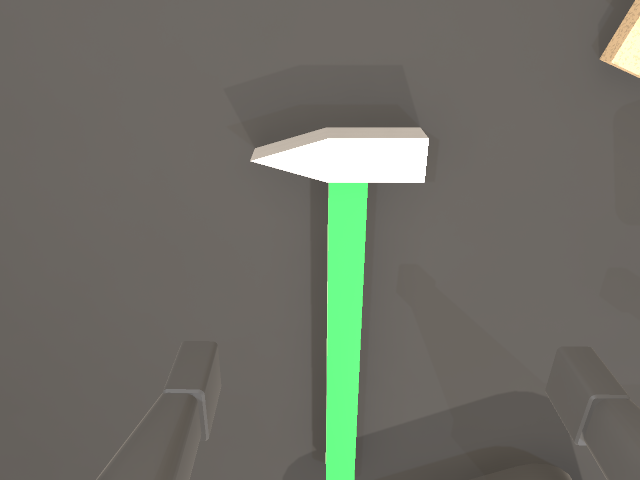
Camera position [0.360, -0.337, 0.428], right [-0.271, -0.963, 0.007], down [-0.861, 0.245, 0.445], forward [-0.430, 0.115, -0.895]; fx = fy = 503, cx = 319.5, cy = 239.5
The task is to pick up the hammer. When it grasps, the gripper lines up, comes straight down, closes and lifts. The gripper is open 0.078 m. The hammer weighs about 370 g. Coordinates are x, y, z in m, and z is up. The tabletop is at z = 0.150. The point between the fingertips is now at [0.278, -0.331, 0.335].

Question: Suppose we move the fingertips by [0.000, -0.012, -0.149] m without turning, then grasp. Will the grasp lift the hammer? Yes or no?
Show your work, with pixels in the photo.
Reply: Open fingertips: [294, 158] and [450, 161]
Their height above the table: 0.036 m
Way in: clear.
Between the pads: nothing. They close 0.012 m short of it.
Answer: No

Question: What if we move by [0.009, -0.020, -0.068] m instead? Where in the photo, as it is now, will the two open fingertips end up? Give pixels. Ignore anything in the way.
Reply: [299, 198] and [524, 203]

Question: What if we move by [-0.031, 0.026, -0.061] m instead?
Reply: [212, 334] and [419, 337]

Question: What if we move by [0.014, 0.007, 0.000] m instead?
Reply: [169, 323] and [515, 328]

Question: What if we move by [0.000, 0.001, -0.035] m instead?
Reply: [236, 287] and [498, 291]

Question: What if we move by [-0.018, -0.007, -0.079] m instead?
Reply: [288, 259] and [488, 262]

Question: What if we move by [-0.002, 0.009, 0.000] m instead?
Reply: [188, 377] and [514, 381]

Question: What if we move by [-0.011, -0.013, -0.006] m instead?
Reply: [286, 372] and [593, 376]
